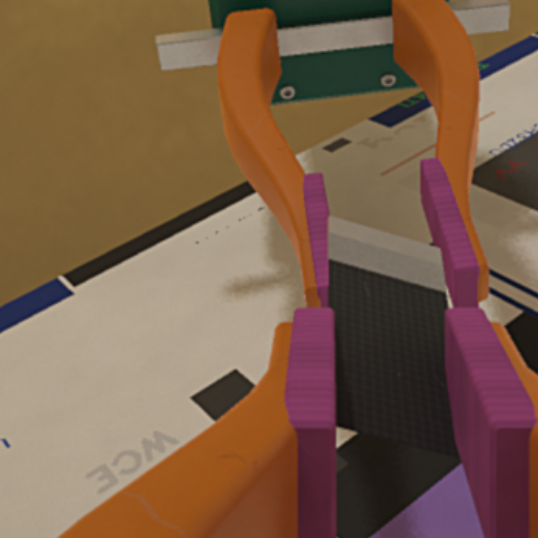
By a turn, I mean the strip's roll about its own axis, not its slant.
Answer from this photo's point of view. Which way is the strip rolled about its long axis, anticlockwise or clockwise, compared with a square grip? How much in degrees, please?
Clockwise, 20°

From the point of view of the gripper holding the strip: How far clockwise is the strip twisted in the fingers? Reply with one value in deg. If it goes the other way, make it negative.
20

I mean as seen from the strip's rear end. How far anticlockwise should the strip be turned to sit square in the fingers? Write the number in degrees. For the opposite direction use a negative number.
20

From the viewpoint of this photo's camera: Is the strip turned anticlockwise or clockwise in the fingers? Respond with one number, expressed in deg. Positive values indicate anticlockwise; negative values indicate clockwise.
-20
